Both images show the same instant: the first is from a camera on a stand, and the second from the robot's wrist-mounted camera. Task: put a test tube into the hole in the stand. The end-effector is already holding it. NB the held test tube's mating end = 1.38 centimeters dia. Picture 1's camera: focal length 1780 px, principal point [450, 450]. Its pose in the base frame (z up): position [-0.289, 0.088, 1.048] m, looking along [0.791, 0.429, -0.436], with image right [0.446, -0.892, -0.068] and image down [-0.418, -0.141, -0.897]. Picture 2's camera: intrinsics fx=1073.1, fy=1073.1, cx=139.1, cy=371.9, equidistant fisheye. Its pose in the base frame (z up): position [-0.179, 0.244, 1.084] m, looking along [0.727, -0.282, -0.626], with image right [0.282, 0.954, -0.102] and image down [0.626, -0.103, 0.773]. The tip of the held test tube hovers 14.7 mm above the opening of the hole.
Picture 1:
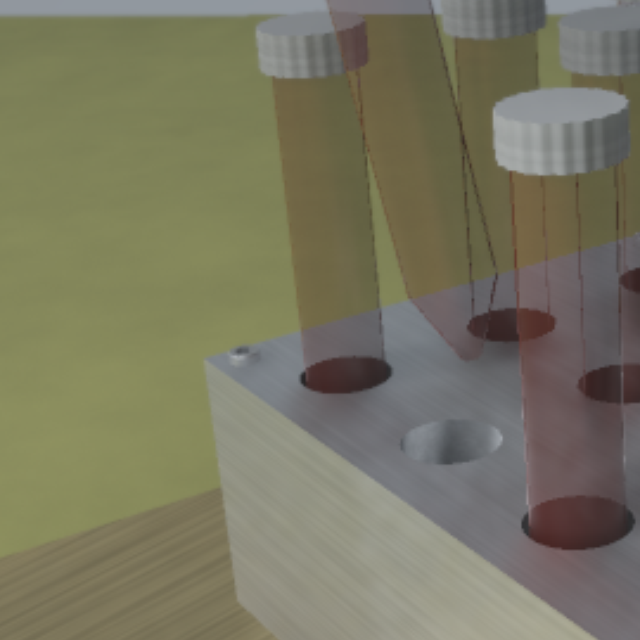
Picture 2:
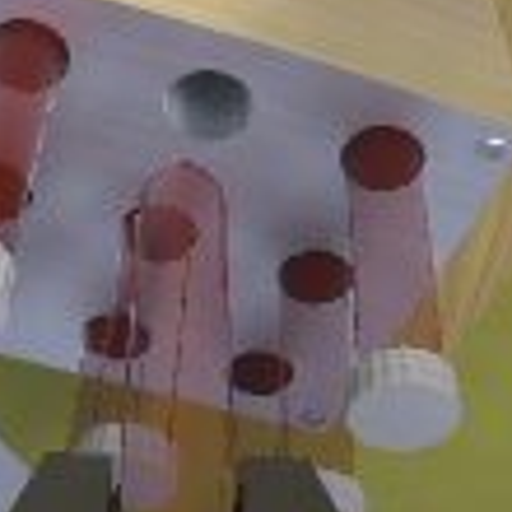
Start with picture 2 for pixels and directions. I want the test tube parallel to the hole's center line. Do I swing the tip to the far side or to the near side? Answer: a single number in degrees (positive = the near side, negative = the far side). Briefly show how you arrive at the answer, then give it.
If it were straight, the test tube would be seen about 40° from end-on
It's seen about 30° from end-on
Its rear end leans 40 - 30 = 10° to the near side, so its tip points to the far side
Final answer: 10

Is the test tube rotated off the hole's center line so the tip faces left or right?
left

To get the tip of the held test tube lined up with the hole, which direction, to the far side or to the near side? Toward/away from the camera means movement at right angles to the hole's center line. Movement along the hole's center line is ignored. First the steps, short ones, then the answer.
Picture 2: tip at [182, 165], hole at [209, 106]
Picture 1: tip at [471, 355], hole at [450, 441]
Let g be the gap along the axis, d the offset away from picture 2's camera, and s the offset to the right in picture 2
s ≈ -3.5 mm
In picture 2 it looks 10.6 mm out along the axis: 0.6 g + 0.8 d + 0.01 s = 10.6
In picture 1 it looks 12.8 mm out along the axis: 0.9 g + 0.29 d + 0.32 s = 12.8
Solving: g = 14.7 mm, d = 2.2 mm
Final answer: near side
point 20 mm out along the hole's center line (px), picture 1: [442, 322]
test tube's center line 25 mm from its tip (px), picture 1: [432, 206]
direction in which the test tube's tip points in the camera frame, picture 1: [0.23, 0.83, 0.50]
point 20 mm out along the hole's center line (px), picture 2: [202, 177]
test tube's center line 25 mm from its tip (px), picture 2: [181, 247]
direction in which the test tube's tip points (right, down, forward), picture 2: [0.04, -0.65, 0.76]
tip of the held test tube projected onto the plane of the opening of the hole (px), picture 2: [188, 114]
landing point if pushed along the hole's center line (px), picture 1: [477, 442]
